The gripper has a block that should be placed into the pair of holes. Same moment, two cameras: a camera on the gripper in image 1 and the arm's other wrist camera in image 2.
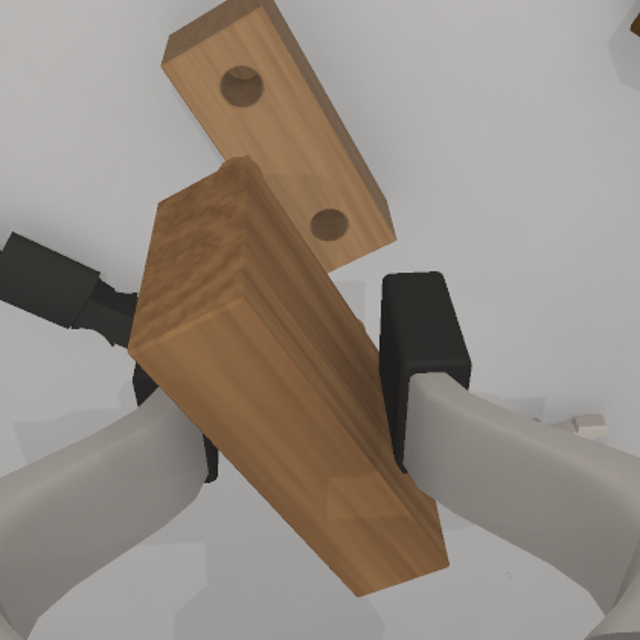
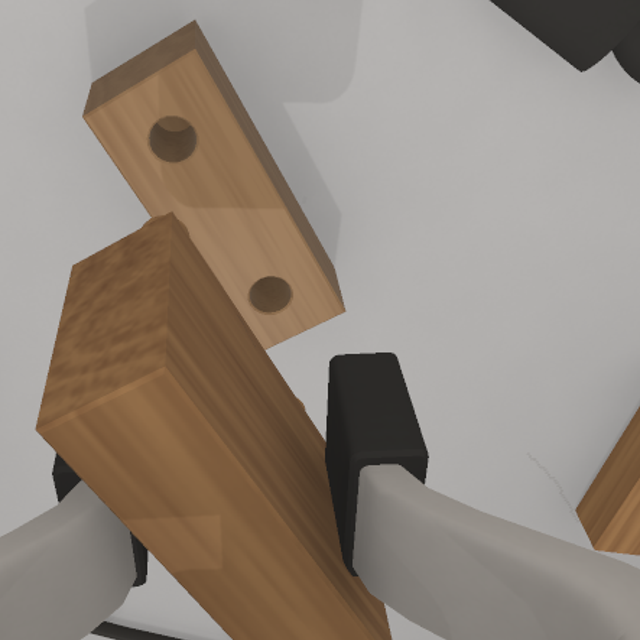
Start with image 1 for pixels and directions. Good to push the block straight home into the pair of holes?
Yes. It's lined up and straight, so guide it straight in.

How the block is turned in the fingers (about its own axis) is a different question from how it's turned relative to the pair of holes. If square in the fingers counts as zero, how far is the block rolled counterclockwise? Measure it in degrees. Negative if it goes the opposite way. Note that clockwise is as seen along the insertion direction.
+27
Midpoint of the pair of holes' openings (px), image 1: (288, 161)
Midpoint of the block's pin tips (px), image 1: (296, 258)
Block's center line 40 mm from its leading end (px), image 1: (308, 448)
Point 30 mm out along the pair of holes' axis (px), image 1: (293, 246)
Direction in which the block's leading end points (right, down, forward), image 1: [-0.03, -0.61, 0.79]
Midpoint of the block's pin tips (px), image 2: (228, 329)
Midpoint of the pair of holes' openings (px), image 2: (224, 223)
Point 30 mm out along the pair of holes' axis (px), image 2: (230, 317)
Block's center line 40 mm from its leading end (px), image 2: (240, 539)
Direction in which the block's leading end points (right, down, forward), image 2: [-0.03, -0.61, 0.79]
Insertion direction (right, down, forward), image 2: [-0.03, -0.61, 0.79]
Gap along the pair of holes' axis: 33.2 mm
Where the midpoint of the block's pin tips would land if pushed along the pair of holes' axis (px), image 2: (222, 223)
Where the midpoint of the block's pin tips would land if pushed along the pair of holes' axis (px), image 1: (290, 161)

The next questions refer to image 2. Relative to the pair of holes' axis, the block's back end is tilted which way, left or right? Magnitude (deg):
0°
